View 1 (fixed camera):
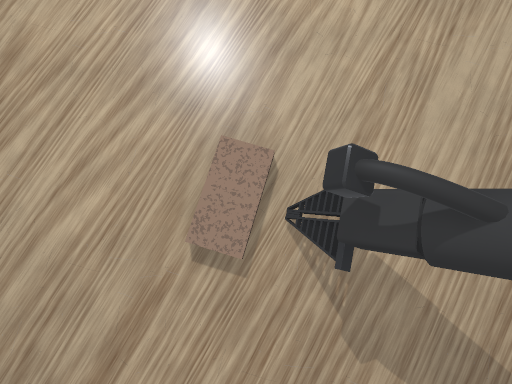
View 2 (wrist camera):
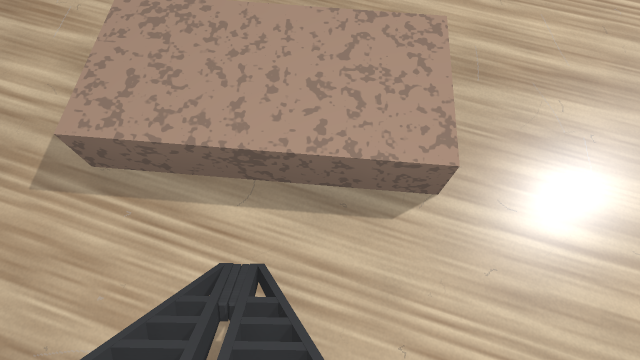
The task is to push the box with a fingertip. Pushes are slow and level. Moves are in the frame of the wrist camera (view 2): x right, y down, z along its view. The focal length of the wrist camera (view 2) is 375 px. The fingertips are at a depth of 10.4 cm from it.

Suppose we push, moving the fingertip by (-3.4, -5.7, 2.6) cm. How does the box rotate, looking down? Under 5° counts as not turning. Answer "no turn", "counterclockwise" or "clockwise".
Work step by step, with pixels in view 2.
The push goes from (242, 271) to (159, 88).
In view 2, it goes mostly up.
The center of mass is at (272, 90). Projected to the push's height, it's at (273, 96).
The push's line passes left of the center of mass.
Pushing up, left of the center of mass, turns it clockwise.
Answer: clockwise
